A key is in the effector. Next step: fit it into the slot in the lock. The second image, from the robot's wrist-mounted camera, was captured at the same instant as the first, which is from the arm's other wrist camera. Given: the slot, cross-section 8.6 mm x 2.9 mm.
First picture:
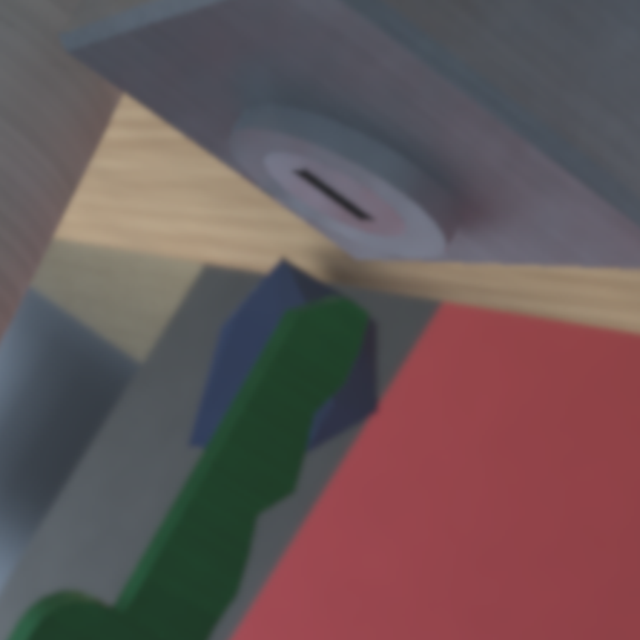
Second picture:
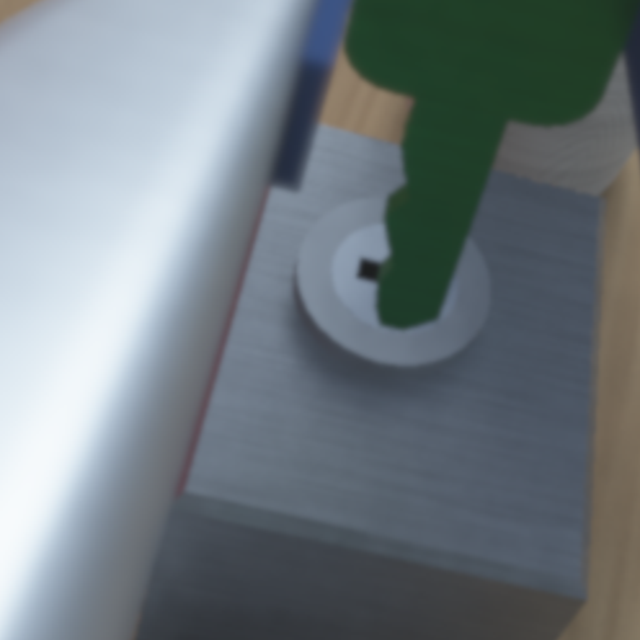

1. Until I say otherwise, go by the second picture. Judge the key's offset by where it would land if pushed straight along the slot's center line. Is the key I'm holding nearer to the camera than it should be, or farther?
It's nearer than it should be.

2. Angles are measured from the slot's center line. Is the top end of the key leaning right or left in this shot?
Left.

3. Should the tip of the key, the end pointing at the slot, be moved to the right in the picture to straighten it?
No

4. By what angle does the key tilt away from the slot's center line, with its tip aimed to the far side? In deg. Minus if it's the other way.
-1
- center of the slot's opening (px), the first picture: [333, 194]
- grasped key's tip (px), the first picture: [350, 303]
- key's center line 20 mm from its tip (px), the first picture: [228, 509]
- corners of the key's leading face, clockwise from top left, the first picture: [331, 295], [346, 297], [369, 312], [353, 309]
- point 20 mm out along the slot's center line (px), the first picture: [217, 379]
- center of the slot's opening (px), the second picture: [395, 277]
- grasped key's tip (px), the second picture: [393, 318]
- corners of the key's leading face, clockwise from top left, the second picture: [383, 304], [407, 309], [403, 331], [379, 326]
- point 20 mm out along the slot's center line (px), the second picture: [439, 164]
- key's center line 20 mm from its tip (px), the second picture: [434, 187]
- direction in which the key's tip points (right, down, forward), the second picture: [-0.24, 0.72, 0.65]
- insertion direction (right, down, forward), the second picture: [-0.28, 0.70, 0.66]
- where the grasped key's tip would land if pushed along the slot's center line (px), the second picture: [370, 374]
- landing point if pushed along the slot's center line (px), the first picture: [417, 196]

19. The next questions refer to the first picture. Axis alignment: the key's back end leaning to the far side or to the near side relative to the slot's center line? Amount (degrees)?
2 degrees to the far side
